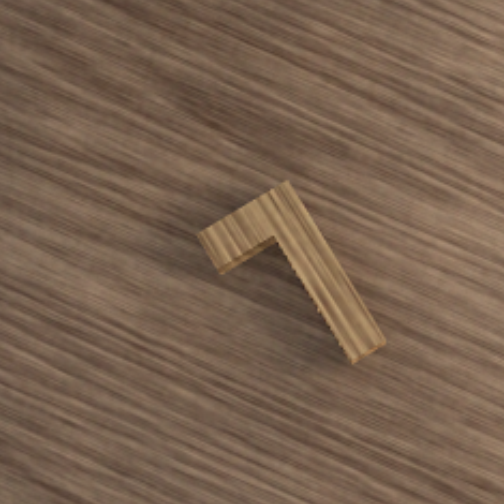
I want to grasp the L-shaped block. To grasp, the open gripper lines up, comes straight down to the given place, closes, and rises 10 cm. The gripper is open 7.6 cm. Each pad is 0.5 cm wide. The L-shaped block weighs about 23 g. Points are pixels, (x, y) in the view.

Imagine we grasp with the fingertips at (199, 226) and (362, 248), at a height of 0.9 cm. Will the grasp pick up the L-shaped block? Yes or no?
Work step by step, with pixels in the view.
Way in: clear.
The fingers overlap it by 0.9 cm from their tips.
They meet a corner or a slope.
That's too steep for friction to hold.
Answer: No
